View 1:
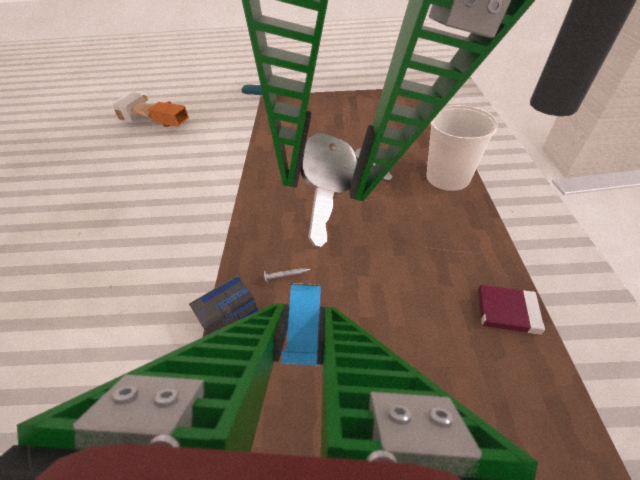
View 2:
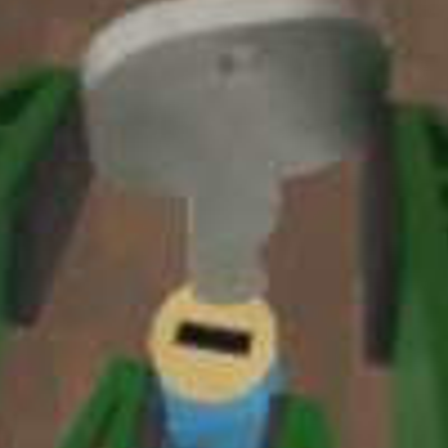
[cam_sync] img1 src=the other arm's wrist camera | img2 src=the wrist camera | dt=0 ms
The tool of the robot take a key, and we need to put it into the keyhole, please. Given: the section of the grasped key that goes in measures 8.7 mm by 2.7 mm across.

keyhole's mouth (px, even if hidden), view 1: x=305, y=285
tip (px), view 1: x=317, y=246
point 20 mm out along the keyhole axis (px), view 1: x=308, y=240
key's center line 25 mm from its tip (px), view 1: x=324, y=194
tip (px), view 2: x=232, y=293
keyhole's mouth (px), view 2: x=213, y=338
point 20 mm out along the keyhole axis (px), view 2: x=198, y=260
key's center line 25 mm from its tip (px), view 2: x=235, y=178
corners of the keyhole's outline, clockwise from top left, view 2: x=179, y=319, x=254, y=332, x=249, y=358, x=172, y=344
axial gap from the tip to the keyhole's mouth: 17 mm
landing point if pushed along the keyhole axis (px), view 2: x=243, y=359
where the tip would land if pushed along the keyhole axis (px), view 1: x=315, y=285

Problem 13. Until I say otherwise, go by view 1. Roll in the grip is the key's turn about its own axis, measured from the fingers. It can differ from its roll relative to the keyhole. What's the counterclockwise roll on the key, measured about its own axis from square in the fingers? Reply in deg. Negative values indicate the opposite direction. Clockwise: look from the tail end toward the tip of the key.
16

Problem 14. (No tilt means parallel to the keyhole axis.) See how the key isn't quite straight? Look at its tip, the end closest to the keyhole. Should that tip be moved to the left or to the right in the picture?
Right

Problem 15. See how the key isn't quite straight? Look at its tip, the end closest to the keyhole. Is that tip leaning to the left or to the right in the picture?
Left

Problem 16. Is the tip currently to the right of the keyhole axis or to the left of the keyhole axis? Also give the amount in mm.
4 mm right

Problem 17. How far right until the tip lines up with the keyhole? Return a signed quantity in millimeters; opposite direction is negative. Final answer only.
-4

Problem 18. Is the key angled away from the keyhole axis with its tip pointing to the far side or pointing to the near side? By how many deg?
1 deg to the near side

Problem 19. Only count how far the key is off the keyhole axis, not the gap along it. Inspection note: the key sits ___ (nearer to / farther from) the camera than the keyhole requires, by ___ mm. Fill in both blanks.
Nearer to, 2 mm

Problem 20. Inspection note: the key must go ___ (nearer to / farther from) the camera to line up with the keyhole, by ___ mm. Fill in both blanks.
Farther from, 2 mm

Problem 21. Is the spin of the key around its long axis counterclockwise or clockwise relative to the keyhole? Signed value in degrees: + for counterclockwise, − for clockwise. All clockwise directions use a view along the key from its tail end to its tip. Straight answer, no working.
22

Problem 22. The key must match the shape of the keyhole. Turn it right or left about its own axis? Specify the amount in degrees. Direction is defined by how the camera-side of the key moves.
22 deg left
